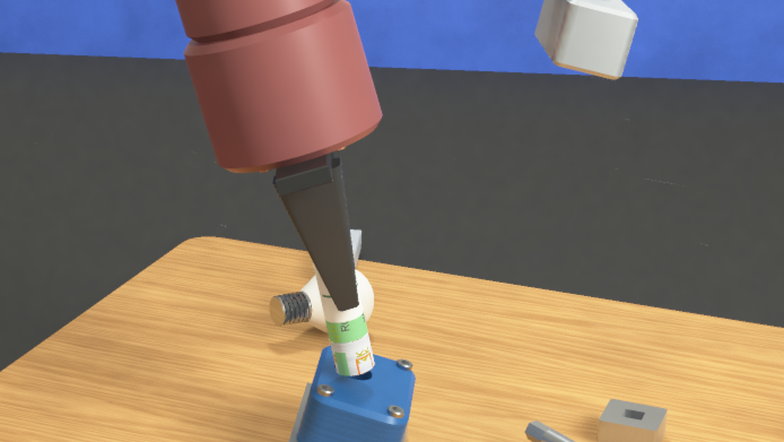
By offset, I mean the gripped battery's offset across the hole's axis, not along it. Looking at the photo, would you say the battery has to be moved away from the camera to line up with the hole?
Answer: Yes

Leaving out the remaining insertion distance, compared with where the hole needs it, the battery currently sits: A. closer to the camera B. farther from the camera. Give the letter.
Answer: A

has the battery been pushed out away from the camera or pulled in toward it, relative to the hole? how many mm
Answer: pulled in toward the camera, 10.6 mm

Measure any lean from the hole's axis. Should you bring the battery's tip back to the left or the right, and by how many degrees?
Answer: The left, 26°

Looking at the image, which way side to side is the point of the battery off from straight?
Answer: Right
